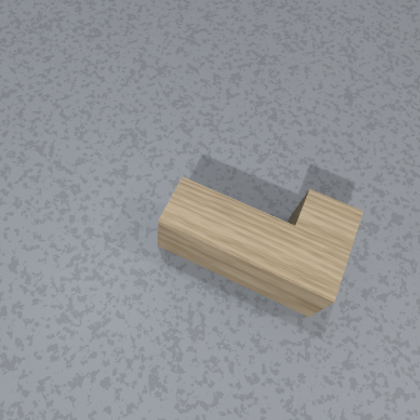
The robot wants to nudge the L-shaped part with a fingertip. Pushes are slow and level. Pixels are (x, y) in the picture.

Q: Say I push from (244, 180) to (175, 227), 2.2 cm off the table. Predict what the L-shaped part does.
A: It slides, and turns counterclockwise by about 25° (seen from above).
